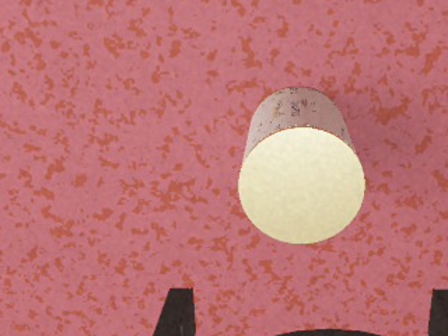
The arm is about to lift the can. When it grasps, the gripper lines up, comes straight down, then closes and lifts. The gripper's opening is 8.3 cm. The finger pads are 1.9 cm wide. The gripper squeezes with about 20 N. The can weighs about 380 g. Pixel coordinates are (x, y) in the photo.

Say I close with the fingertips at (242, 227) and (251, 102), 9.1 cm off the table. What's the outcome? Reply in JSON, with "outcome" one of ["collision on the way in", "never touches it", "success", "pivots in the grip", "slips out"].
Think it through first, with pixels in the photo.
Way in: clear.
The fingers overlap it by 1.9 cm from their tips.
They meet a corner or a slope.
That's too steep for friction to hold.
Answer: {"outcome": "slips out"}
